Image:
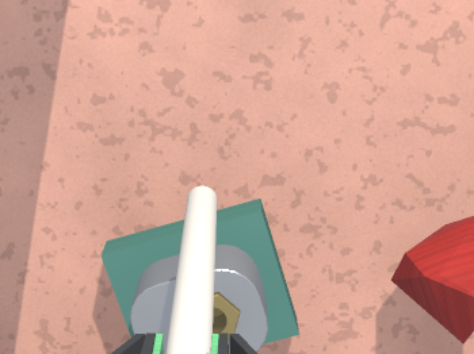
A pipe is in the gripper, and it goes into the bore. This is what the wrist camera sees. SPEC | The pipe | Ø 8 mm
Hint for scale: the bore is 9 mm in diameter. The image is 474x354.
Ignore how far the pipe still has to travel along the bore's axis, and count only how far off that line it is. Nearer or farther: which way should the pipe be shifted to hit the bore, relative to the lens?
Farther
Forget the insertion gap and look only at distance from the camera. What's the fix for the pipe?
Move it away from the camera.
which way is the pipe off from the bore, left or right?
left
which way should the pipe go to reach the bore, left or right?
right
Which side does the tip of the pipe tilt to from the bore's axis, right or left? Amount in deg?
1° left
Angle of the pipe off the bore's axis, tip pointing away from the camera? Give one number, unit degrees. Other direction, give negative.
2
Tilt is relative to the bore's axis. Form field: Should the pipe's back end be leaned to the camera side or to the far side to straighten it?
The back end should be leaned 2° to the far side.
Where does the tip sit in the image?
x=202, y=200
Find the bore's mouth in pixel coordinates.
x=211, y=321
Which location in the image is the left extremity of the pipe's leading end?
x=187, y=199
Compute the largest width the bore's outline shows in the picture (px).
31
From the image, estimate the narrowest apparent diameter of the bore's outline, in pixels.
28
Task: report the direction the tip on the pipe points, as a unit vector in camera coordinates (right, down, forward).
[-0.01, -0.29, 0.96]
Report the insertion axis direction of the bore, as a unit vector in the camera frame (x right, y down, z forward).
[0.00, -0.32, 0.95]
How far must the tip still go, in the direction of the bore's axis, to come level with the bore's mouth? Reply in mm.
11.0 mm
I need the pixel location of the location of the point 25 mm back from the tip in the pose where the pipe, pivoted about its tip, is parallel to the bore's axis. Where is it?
x=198, y=234
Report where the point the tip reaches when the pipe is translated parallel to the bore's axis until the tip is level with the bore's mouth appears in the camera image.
x=203, y=187
